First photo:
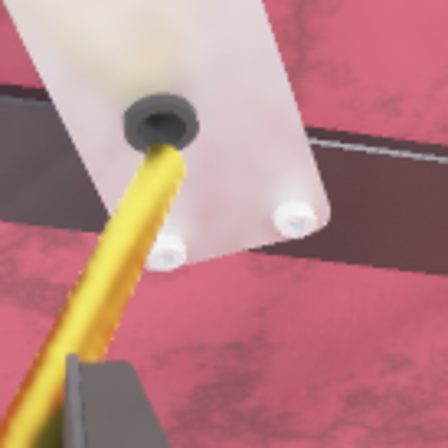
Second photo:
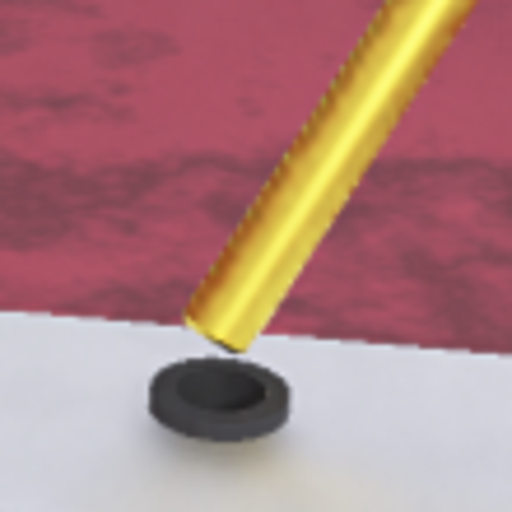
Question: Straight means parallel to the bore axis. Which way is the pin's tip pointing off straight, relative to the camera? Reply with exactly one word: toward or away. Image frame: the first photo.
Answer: away
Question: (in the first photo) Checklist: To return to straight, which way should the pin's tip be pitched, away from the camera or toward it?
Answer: The tip should be pitched 27° toward the camera.
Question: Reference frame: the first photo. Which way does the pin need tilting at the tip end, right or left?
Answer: Left
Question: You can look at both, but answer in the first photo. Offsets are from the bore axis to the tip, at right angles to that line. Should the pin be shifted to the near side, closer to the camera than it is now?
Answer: Yes
